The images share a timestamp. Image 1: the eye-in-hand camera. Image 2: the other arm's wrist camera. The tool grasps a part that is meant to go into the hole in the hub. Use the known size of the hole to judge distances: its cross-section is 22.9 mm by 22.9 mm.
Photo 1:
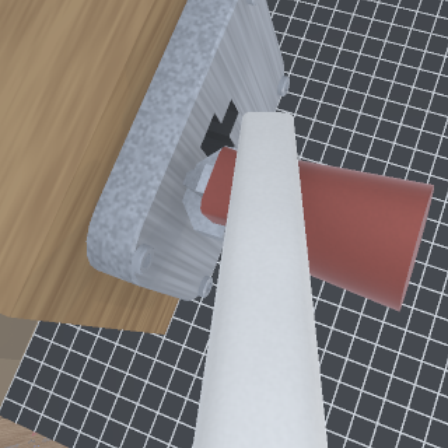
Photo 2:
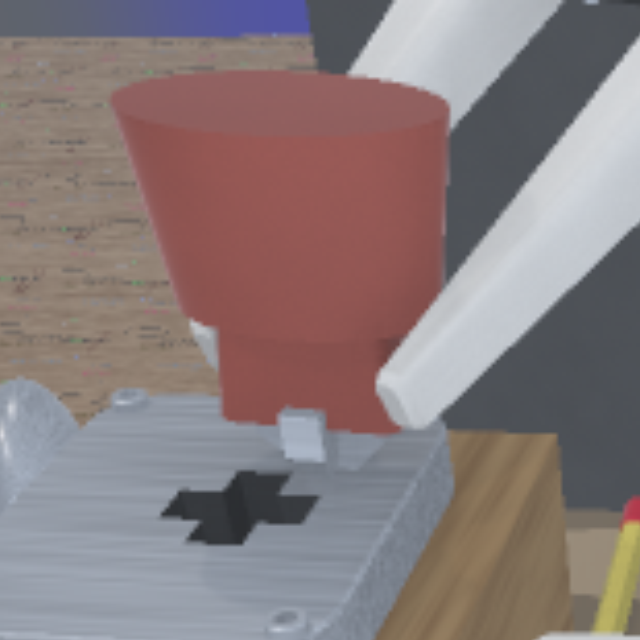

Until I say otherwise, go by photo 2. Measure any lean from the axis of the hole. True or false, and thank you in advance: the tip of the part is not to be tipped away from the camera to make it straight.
True
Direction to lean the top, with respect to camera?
Away from the camera.
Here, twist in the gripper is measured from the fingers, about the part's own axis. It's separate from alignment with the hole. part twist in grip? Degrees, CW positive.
-24°
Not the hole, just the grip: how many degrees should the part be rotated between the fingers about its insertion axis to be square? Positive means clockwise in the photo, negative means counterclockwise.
24°
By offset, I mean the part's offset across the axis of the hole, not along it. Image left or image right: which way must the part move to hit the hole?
Image left
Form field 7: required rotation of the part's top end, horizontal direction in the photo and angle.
Left, 2°
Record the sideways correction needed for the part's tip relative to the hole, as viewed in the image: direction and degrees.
Right, 2°
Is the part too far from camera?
Yes
